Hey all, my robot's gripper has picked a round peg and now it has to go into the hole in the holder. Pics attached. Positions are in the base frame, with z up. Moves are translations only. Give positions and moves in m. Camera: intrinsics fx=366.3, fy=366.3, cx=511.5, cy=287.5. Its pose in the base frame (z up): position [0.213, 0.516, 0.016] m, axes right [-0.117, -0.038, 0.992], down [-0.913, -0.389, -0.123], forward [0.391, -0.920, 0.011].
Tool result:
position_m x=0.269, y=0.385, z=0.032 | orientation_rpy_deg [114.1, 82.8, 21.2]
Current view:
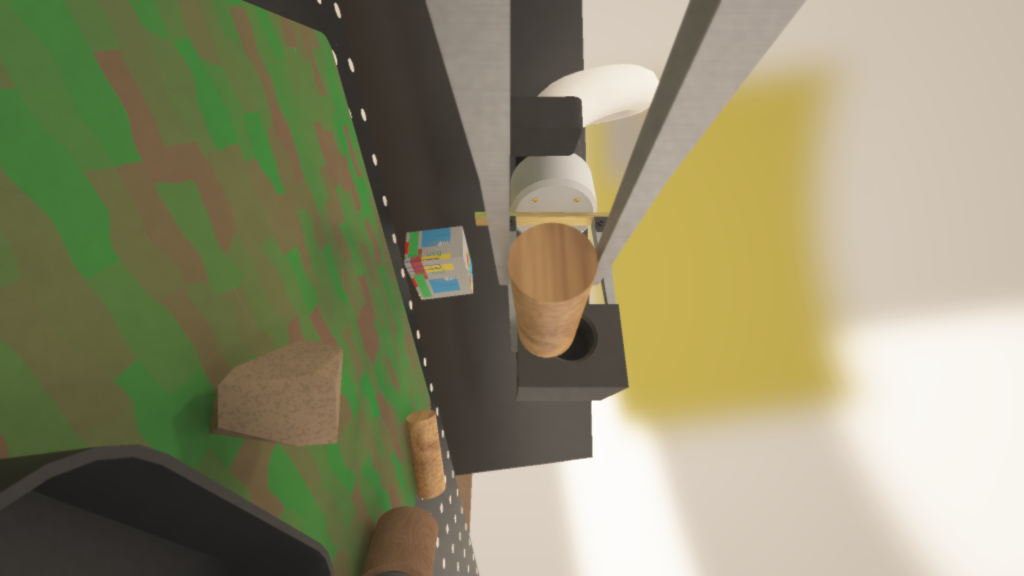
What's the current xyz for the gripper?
x=0.269, y=0.385, z=0.032
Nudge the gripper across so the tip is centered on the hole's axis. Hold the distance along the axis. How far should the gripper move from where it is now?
x=0.003, y=-0.001, z=0.018
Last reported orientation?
[114.1, 82.8, 21.2]
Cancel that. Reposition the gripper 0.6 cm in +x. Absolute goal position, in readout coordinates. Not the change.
x=0.275, y=0.385, z=0.032
